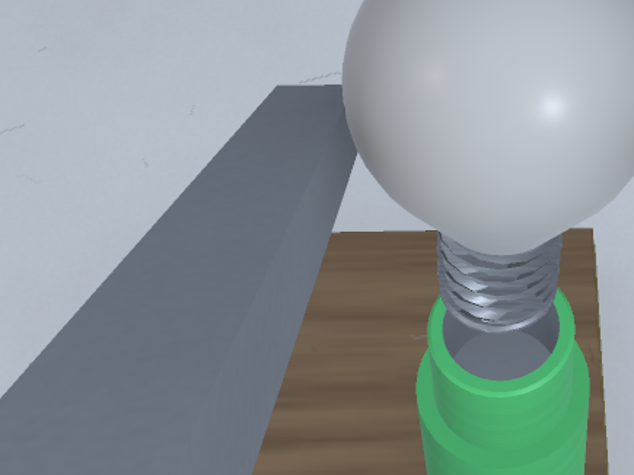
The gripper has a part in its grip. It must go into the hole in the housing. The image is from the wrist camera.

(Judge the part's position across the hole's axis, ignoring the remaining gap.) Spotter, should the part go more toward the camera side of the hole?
No

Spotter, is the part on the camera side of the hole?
Yes

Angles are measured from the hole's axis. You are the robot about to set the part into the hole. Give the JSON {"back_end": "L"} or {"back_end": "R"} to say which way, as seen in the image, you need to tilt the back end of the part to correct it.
{"back_end": "L"}

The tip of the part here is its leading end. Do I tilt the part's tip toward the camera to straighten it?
No.

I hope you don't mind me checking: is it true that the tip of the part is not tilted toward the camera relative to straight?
No
